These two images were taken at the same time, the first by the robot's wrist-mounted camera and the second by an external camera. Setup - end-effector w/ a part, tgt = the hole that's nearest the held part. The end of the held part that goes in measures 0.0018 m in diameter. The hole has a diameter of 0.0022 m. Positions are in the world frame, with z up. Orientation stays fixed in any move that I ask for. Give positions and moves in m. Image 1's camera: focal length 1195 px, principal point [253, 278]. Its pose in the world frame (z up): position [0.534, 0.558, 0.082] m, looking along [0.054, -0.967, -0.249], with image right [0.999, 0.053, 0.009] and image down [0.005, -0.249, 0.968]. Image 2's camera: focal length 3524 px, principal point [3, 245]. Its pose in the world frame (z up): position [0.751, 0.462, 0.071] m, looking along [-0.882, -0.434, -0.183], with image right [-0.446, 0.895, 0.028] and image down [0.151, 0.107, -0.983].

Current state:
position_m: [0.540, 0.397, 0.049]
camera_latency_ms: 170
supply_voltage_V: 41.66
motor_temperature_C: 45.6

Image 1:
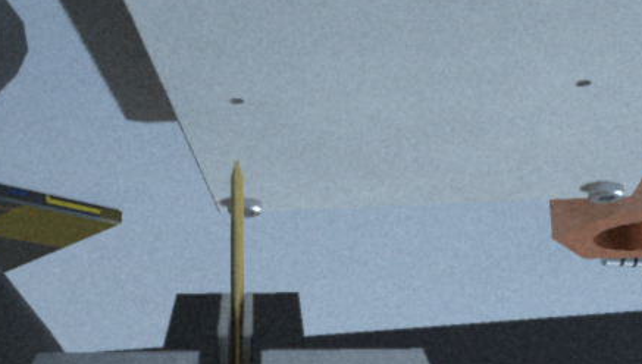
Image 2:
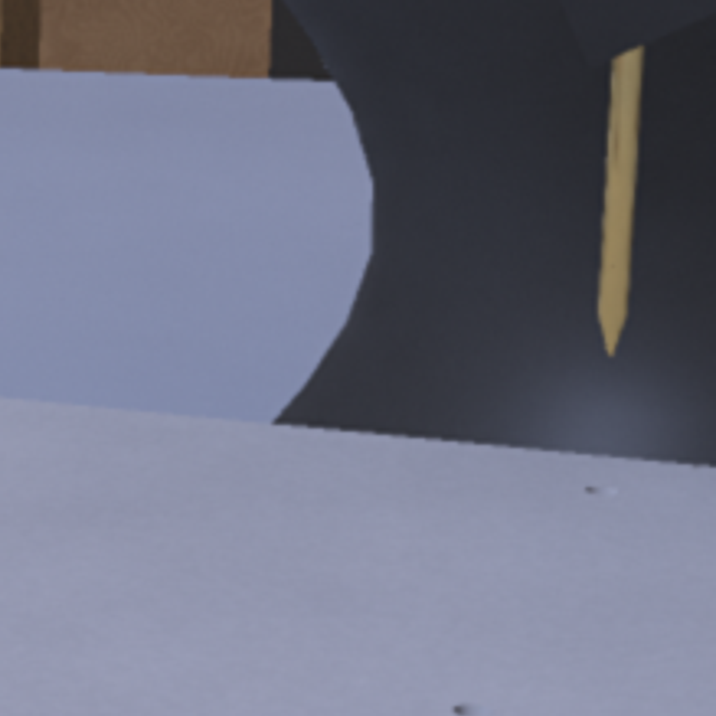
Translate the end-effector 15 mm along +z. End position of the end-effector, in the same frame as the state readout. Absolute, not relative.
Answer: [0.540, 0.397, 0.064]
